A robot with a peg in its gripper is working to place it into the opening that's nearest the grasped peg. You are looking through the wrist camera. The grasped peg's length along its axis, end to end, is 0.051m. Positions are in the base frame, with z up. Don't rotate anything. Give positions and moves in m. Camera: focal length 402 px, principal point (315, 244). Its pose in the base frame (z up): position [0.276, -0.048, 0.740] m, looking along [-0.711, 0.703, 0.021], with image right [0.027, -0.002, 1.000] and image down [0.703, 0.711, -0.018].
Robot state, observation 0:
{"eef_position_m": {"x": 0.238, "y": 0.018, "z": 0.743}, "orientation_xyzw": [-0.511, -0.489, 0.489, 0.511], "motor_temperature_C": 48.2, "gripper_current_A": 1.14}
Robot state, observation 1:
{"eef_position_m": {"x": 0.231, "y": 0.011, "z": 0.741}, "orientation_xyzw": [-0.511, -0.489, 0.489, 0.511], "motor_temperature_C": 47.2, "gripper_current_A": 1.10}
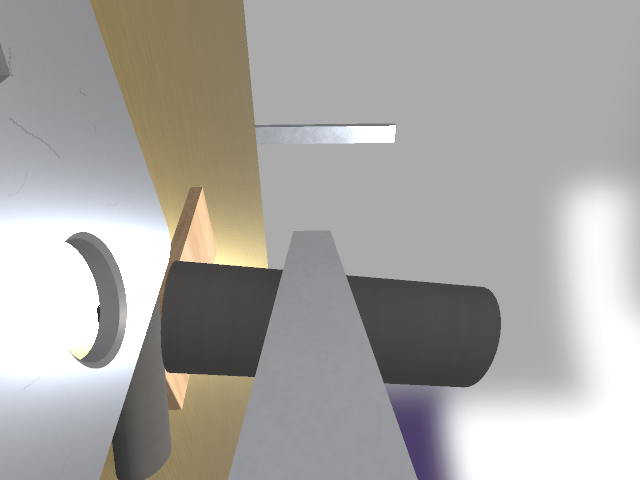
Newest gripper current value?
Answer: 1.10 A

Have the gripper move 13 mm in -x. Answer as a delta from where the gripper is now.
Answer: {"x": -0.013, "y": 0.000, "z": 0.000}

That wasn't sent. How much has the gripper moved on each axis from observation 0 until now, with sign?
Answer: {"x": -0.007, "y": -0.007, "z": -0.002}
